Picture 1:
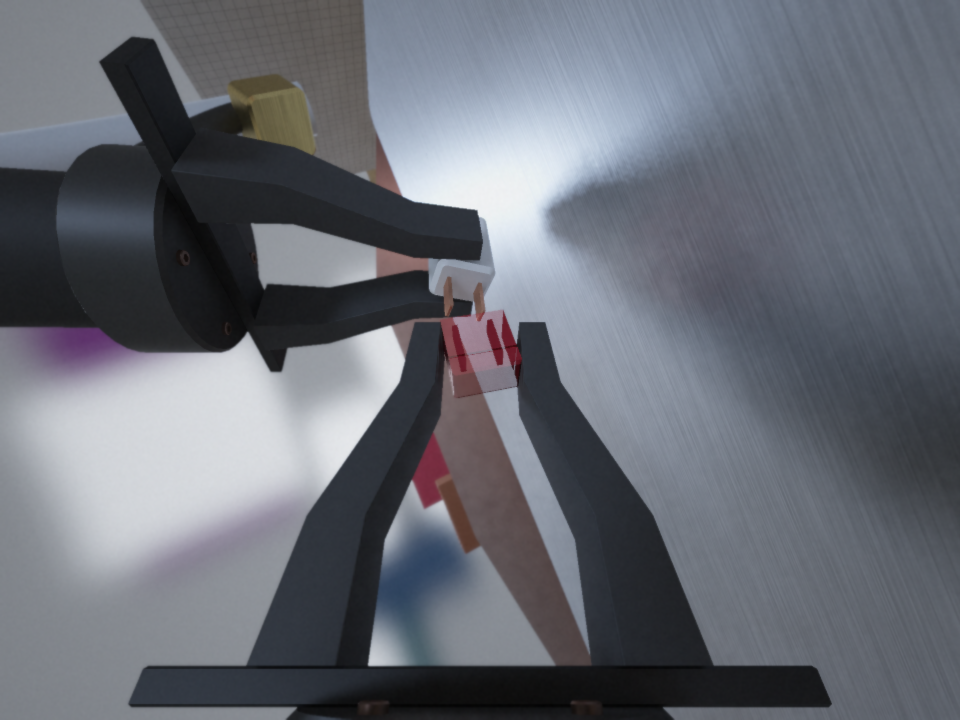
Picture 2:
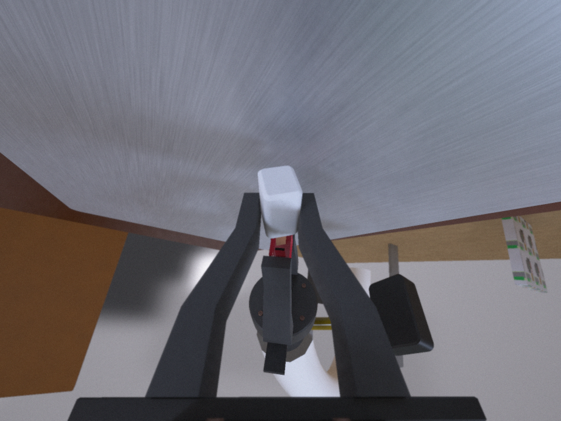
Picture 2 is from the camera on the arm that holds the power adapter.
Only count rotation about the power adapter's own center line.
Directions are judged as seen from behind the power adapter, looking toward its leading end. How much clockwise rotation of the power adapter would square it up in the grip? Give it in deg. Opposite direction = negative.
12.4
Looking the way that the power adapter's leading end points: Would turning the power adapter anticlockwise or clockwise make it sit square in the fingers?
clockwise
